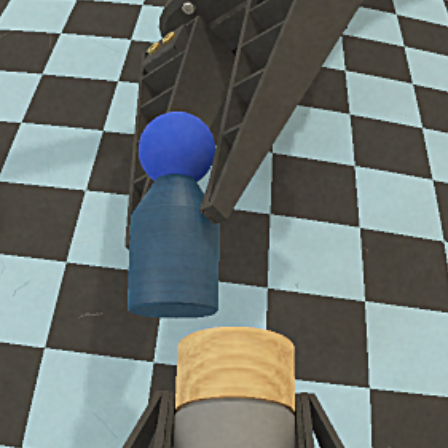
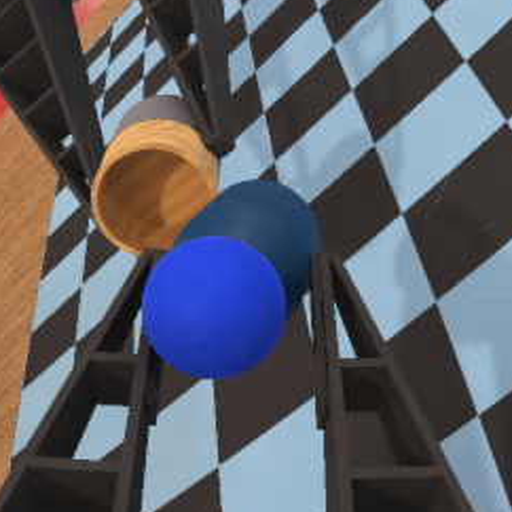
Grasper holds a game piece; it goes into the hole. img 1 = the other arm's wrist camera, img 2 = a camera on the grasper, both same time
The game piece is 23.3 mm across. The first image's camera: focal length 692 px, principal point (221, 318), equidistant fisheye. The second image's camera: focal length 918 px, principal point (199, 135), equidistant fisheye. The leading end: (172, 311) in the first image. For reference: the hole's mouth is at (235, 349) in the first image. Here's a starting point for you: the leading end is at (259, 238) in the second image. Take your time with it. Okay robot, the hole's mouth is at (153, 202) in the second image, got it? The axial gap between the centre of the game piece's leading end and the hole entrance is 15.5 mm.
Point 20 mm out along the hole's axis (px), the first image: (237, 270)
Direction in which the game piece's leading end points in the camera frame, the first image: [-0.01, 0.99, -0.15]
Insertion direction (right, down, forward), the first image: [-0.02, 0.92, -0.40]
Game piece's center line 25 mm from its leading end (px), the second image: (236, 273)
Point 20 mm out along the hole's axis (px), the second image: (143, 244)
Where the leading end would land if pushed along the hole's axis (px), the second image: (258, 206)
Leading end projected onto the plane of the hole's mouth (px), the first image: (169, 369)
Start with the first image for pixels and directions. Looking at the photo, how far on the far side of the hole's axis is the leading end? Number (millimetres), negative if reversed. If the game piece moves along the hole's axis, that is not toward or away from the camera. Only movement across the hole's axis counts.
15.3
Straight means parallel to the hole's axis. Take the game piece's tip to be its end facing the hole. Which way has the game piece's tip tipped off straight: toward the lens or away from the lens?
Away from the lens, by 15.0°.
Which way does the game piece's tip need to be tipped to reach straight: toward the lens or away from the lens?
Toward the lens, by 15.0°.
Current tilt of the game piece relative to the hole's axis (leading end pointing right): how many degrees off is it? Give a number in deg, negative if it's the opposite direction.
1.3
